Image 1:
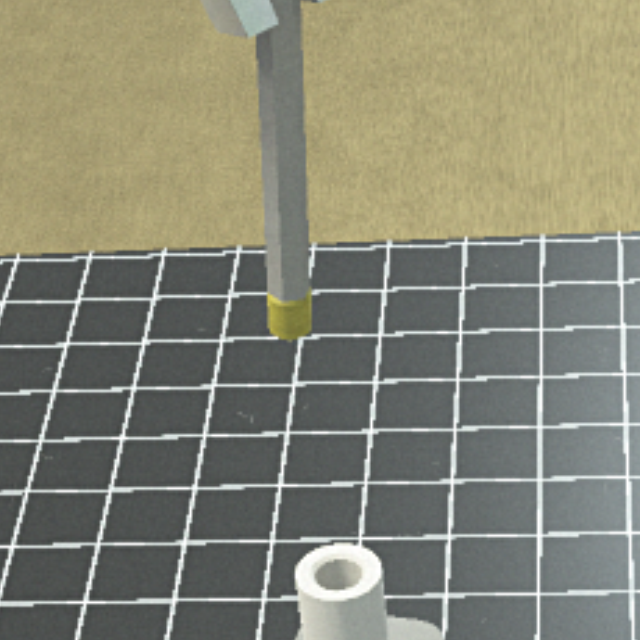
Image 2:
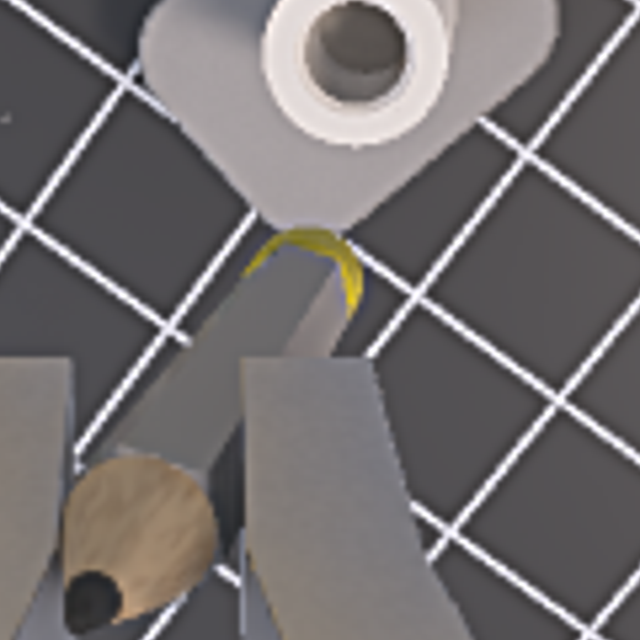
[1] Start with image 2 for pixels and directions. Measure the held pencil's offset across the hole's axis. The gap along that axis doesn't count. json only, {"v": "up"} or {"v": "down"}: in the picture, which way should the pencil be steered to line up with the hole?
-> {"v": "up"}

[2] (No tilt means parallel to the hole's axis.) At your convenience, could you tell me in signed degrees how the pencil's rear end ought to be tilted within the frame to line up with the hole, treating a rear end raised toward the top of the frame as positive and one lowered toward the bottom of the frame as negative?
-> -6.0°

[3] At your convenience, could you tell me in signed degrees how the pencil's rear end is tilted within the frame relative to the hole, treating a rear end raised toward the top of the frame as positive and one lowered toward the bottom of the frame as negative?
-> +6.0°

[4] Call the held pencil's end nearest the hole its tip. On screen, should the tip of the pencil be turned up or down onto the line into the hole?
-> up
